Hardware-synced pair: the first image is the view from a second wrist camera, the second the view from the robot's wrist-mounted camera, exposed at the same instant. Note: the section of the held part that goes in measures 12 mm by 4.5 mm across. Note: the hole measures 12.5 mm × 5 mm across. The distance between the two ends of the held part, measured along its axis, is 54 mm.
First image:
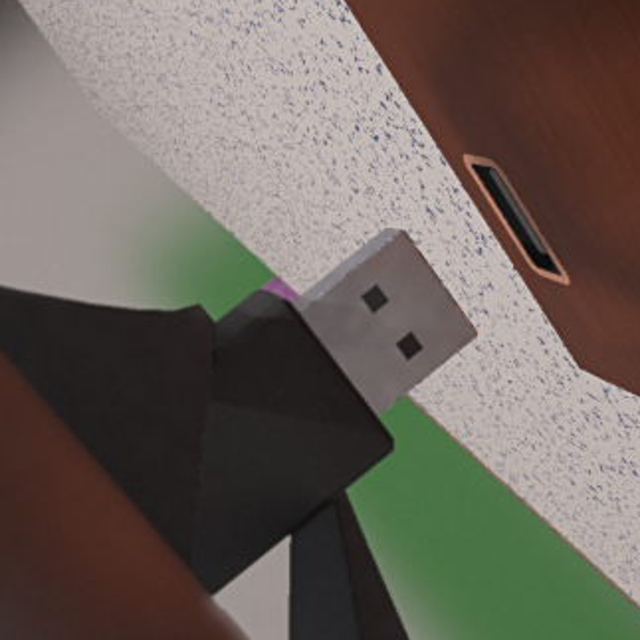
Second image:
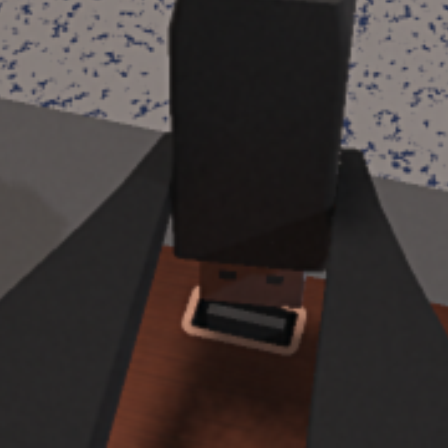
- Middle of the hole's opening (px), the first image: [516, 219]
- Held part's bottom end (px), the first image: [433, 279]
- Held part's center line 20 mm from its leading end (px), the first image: [258, 419]
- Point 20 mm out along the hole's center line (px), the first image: [345, 356]
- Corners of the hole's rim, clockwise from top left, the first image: [469, 162], [495, 167], [563, 276], [535, 267]
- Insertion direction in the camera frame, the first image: [0.78, -0.62, 0.03]
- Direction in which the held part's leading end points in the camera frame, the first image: [0.78, -0.62, 0.04]
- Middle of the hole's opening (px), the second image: [244, 319]
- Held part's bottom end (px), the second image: [252, 287]
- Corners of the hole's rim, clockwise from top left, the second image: [201, 290], [299, 312], [289, 348], [189, 326]
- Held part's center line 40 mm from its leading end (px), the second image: [263, 60]
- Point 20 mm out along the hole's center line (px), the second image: [248, 221]
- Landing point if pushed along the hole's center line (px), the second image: [250, 333]
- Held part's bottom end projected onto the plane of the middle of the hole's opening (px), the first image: [519, 211]
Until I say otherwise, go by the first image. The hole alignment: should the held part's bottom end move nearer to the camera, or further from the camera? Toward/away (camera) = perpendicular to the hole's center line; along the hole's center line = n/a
Further
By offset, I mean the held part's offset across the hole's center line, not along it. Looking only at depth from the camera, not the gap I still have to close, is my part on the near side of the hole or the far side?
It's on the near side.
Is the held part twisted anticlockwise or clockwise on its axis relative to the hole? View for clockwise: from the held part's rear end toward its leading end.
Anticlockwise
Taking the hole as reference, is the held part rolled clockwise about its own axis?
No
